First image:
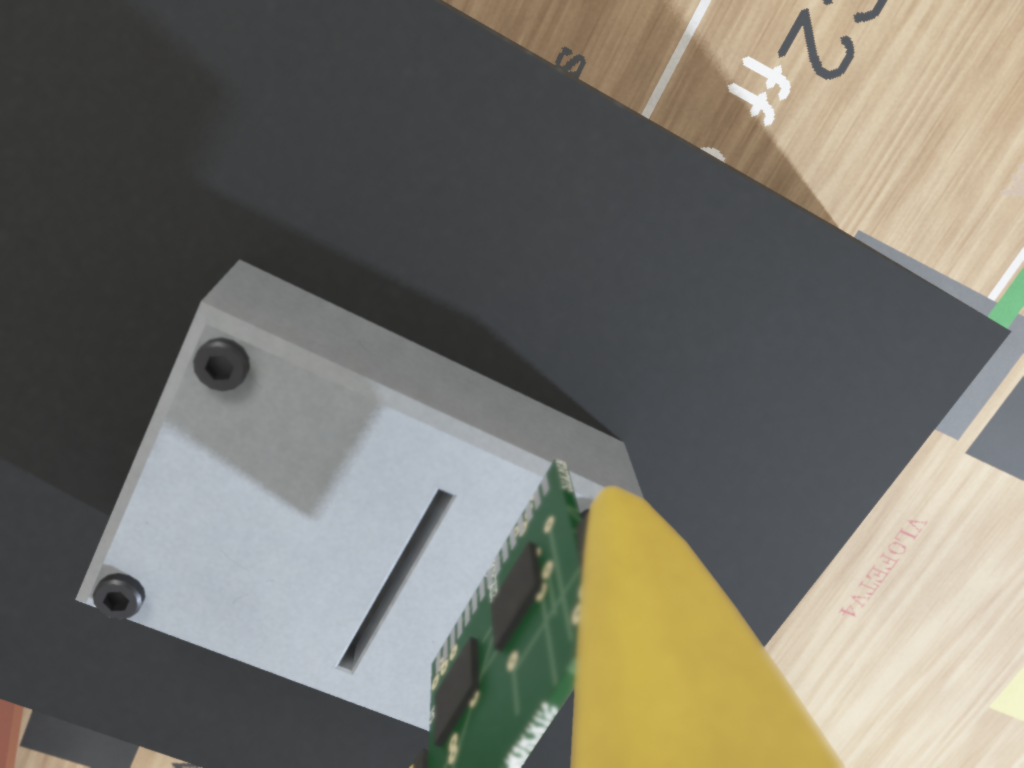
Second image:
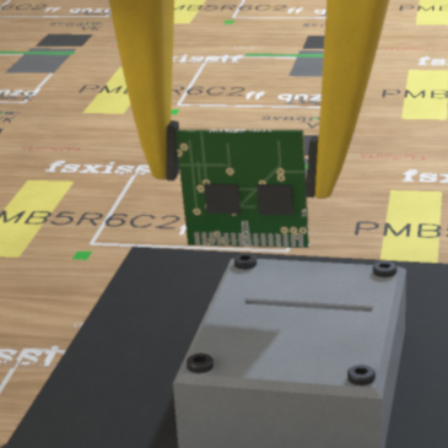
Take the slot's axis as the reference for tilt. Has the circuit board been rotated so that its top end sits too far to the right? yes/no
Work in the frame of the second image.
no
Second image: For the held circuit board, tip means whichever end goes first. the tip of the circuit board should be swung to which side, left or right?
left
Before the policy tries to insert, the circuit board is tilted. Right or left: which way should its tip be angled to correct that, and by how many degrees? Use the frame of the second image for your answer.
Left, 2 degrees
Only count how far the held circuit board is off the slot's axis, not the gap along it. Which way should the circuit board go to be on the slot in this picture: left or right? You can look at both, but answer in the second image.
right
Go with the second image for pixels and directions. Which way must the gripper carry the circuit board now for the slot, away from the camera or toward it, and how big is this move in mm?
Toward the camera, 10 mm.
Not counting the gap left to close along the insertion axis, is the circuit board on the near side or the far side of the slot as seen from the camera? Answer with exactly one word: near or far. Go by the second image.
far
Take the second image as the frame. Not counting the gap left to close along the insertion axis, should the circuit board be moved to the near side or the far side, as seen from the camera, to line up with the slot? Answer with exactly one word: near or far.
near
